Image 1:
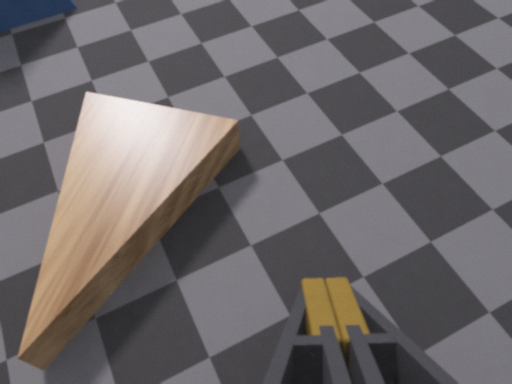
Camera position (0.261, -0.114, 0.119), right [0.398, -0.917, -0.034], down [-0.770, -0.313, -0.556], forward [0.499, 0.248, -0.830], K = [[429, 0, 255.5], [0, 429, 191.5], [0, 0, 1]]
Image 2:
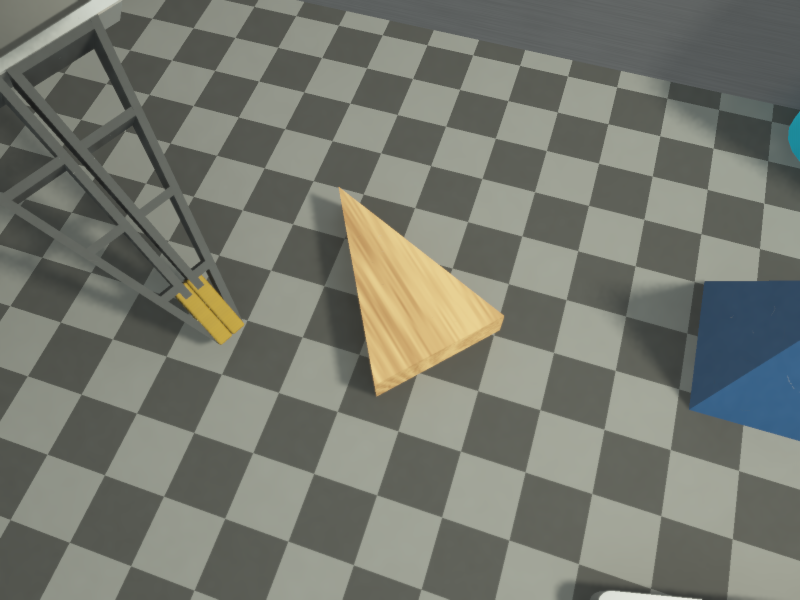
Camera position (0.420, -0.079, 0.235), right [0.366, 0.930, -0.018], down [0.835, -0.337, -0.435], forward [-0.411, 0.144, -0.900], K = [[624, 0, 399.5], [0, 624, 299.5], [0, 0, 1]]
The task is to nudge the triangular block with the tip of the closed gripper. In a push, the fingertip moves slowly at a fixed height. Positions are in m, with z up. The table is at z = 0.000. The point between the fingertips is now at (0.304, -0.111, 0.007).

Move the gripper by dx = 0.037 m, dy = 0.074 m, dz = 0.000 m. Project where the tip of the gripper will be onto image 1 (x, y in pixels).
(158, 124)

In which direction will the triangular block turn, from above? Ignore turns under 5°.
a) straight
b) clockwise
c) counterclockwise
c
